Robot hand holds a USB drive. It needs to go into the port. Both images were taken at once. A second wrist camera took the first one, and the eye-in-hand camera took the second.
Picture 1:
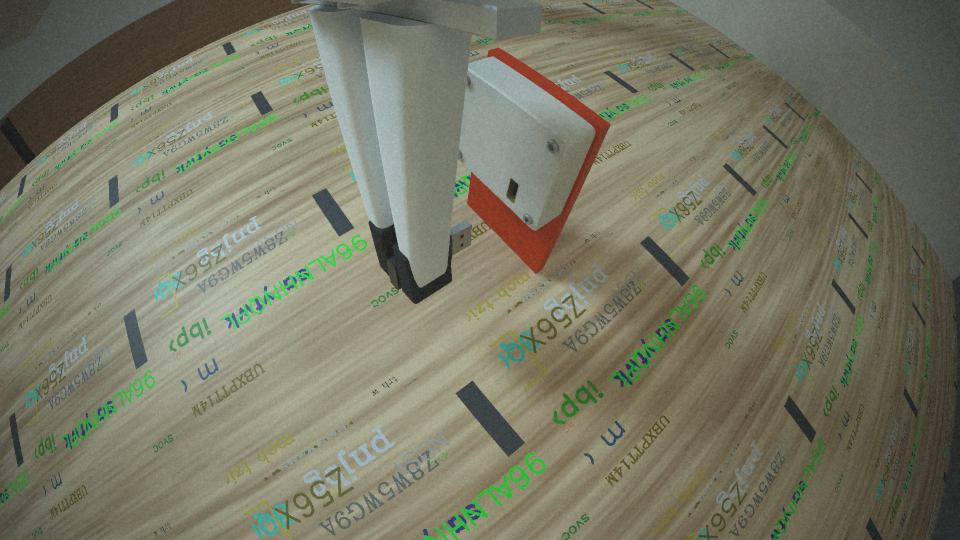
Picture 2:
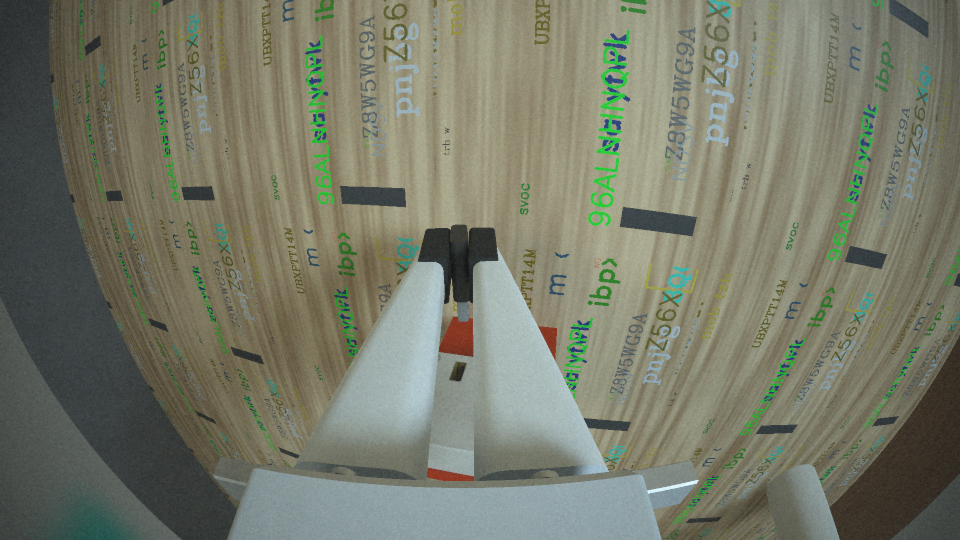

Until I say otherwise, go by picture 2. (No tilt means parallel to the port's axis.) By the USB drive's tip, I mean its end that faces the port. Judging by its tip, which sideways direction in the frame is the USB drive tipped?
Right
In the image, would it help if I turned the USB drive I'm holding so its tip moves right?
No
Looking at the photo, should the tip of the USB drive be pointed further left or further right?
It should be pointed further left.
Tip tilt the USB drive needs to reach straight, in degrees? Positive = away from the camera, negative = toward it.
-6°
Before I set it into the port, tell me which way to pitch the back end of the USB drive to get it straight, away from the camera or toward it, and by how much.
Away from the camera by 6°
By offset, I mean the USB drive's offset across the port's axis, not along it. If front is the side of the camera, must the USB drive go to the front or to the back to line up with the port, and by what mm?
To the front, 12 mm.
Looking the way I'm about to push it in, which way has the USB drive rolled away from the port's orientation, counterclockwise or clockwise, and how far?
Counterclockwise, 12°.
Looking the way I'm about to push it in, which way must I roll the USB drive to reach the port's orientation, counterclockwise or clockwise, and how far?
Clockwise, 12°.
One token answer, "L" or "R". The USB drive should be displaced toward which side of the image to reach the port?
L
